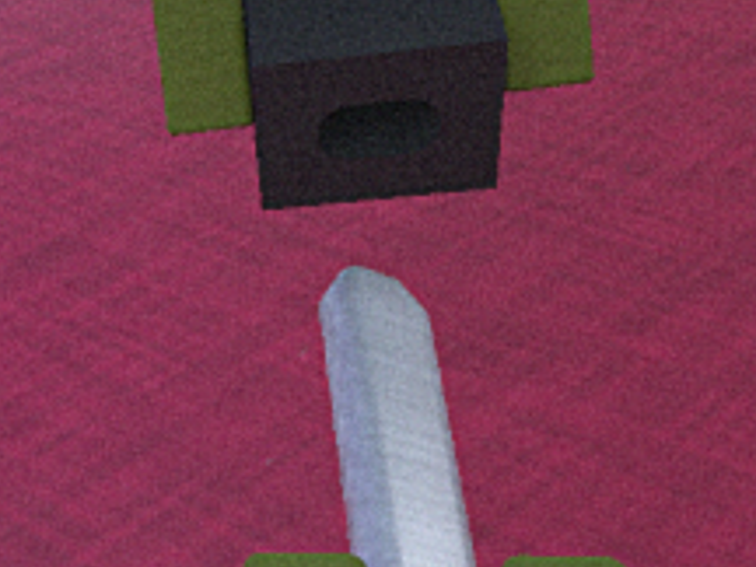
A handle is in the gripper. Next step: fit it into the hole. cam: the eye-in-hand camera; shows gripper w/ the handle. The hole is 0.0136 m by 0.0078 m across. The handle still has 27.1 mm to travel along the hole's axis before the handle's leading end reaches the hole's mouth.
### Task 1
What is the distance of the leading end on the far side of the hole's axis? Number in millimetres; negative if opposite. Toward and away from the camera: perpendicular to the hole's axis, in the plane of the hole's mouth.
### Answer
-4.2

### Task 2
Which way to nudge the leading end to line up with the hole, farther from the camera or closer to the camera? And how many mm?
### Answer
farther, 4.2 mm

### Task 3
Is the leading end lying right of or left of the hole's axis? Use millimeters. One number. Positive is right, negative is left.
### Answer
-3.6

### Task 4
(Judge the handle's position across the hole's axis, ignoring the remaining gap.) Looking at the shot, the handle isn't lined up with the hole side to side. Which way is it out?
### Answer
Left

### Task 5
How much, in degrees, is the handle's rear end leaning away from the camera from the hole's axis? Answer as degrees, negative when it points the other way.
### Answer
0

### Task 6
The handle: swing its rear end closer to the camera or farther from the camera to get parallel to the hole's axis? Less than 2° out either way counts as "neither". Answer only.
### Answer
neither

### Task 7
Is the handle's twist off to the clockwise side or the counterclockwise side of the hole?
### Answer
clockwise

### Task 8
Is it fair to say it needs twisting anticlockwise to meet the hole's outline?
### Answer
Yes

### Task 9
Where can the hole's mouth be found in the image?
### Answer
(378, 129)

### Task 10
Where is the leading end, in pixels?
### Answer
(369, 283)

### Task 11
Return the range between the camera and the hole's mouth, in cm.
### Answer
18.3 cm

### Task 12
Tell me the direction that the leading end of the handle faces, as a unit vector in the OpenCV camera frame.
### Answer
[0.00, -0.75, 0.66]

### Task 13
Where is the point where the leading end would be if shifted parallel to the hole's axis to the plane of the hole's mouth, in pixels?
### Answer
(341, 107)
